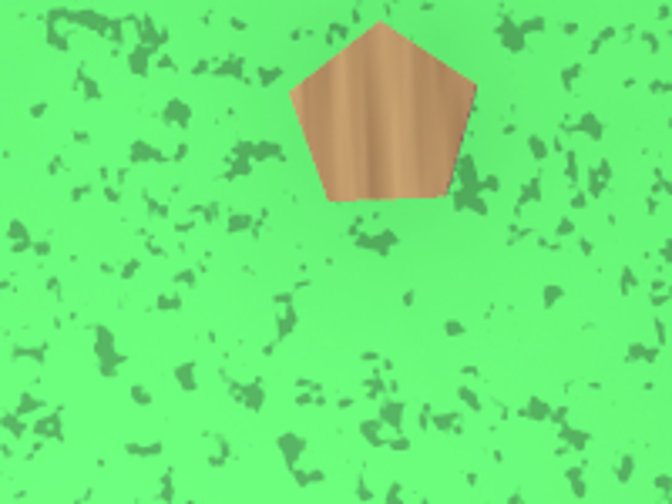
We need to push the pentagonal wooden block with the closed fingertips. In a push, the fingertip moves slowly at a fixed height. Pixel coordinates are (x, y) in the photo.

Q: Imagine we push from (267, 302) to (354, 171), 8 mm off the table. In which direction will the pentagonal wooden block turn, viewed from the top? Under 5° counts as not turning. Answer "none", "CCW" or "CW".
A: none
